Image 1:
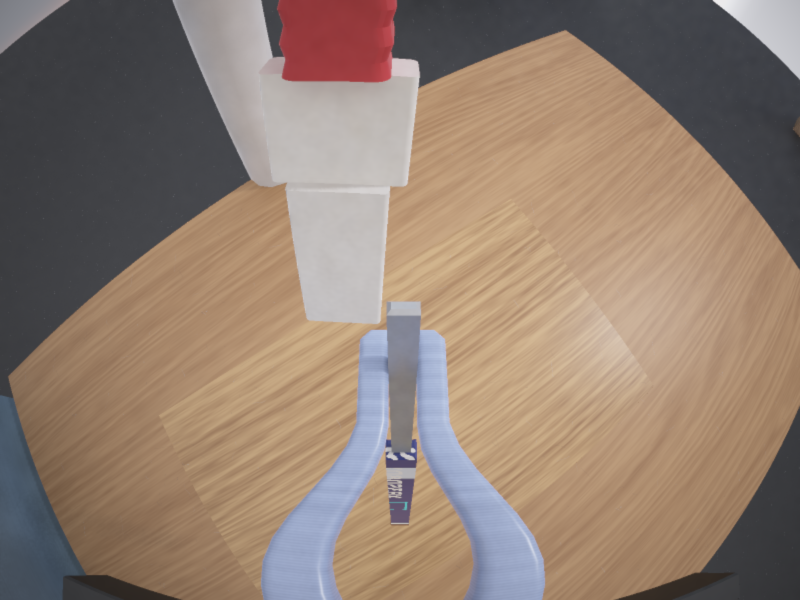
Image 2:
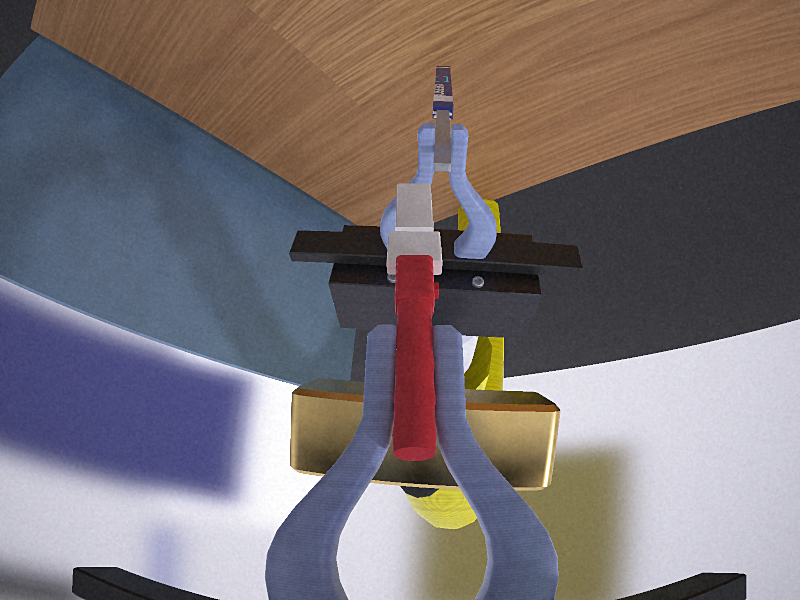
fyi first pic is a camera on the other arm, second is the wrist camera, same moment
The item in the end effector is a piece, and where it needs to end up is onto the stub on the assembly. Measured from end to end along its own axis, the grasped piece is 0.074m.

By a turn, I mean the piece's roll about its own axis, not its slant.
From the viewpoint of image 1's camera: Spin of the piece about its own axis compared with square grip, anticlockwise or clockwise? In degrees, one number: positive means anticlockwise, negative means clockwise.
0
